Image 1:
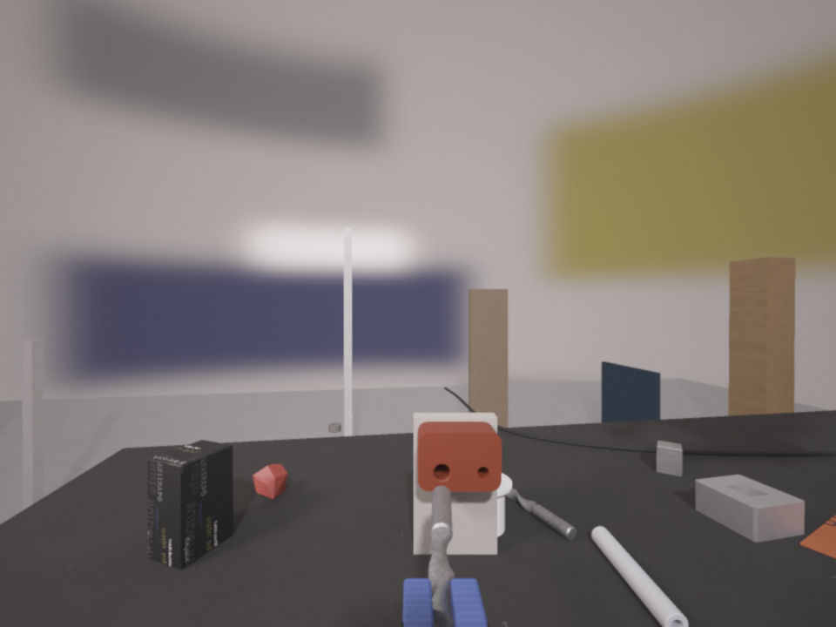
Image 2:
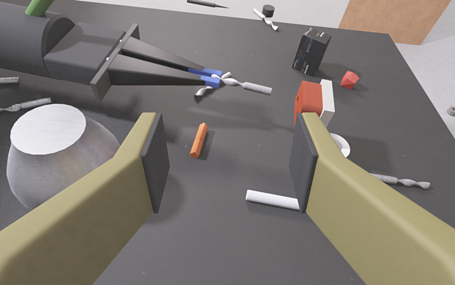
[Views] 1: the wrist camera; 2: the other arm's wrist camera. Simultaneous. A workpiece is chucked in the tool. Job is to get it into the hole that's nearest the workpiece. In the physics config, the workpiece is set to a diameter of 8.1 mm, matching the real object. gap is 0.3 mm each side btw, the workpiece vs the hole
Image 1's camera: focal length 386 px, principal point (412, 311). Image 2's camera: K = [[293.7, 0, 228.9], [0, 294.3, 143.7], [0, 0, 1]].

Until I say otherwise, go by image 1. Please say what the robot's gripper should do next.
Swing the workpiece's rear end 4° right, pivoting on its leading end. Move the workpiece 1.8 mm right and 3.3 mm farther from the camera. Then guide it straight in.
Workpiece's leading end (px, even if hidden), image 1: (441, 493)
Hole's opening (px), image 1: (441, 472)
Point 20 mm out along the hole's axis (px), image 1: (445, 491)
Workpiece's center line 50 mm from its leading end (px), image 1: (441, 573)
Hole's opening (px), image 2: (297, 100)
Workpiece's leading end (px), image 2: (271, 92)
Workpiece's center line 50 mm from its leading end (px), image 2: (226, 81)
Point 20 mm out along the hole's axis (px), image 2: (279, 97)
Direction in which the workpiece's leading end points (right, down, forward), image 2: [0.97, 0.25, -0.07]
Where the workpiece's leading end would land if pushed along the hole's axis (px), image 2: (298, 97)
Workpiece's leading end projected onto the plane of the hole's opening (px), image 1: (437, 466)
